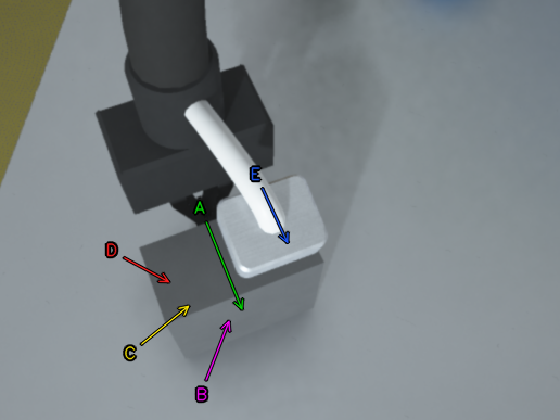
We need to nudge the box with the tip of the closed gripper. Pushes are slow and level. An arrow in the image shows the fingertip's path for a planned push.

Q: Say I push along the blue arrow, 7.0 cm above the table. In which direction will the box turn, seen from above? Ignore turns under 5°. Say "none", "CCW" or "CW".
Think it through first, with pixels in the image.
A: The push goes from (262, 188) to (287, 242).
In the image, it goes mostly down.
The center of mass is at (234, 280). Projected to the push's height, it's at (233, 269).
The push's line passes right of the center of mass.
Pushing down, right of the center of mass, turns it clockwise.
Answer: CW
